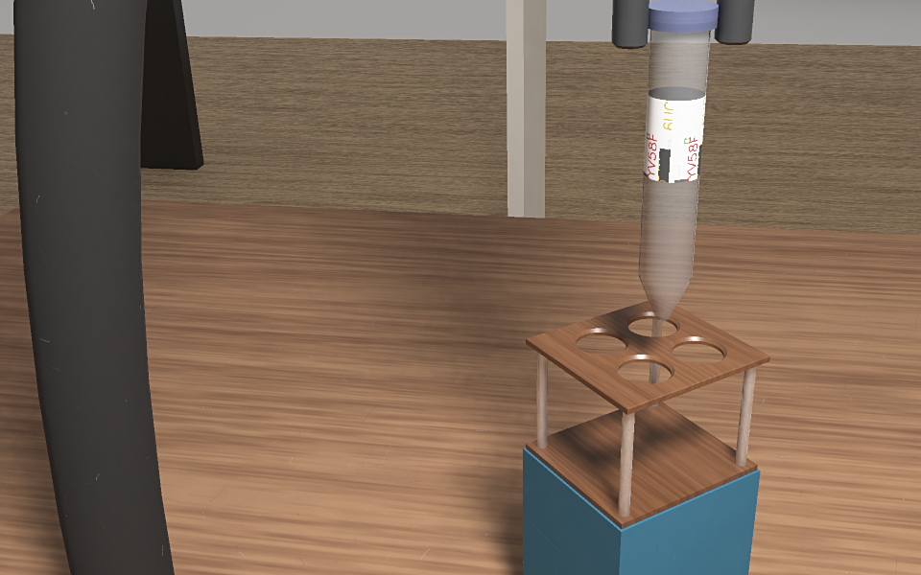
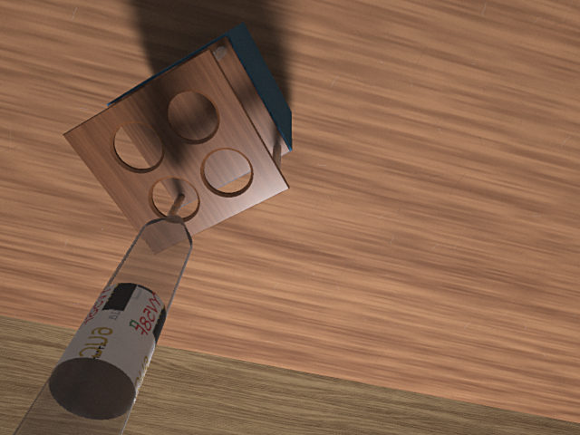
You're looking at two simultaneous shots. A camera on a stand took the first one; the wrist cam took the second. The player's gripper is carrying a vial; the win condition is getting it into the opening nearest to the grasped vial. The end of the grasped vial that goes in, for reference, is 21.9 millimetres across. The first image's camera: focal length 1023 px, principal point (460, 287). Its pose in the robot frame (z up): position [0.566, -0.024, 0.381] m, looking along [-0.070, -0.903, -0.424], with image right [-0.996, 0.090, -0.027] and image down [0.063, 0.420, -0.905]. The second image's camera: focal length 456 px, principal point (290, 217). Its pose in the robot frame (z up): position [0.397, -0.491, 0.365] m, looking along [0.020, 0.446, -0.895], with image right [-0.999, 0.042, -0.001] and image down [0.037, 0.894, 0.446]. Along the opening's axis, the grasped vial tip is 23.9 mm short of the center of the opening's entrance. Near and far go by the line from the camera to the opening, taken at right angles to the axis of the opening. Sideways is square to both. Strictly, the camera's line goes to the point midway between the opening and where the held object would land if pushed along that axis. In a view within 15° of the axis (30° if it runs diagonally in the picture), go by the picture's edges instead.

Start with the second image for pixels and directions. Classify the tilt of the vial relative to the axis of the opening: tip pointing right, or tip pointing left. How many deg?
0°
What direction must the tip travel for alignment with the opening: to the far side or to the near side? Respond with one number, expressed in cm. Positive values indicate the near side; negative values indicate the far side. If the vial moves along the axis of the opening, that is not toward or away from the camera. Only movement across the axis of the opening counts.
-0.42
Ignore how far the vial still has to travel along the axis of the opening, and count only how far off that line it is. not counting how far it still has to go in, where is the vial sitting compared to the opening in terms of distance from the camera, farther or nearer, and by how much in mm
nearer, 4.2 mm
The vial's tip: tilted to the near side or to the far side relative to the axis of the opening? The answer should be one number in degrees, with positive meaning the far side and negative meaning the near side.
0
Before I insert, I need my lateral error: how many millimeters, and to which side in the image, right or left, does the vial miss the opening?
5.2 mm, right
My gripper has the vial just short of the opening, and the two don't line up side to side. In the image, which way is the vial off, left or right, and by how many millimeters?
Right, 5.2 mm
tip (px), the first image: (662, 317)
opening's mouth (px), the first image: (644, 368)
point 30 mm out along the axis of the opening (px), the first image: (648, 306)
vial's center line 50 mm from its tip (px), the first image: (669, 206)
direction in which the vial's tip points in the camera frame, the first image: [0.03, 0.91, 0.42]
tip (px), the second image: (176, 220)
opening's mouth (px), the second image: (174, 200)
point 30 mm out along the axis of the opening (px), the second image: (158, 228)
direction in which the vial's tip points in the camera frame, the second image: [0.00, -0.45, 0.89]
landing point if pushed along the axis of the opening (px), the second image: (187, 198)
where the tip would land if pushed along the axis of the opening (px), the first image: (659, 367)
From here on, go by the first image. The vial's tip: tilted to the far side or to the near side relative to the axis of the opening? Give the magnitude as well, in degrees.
0°
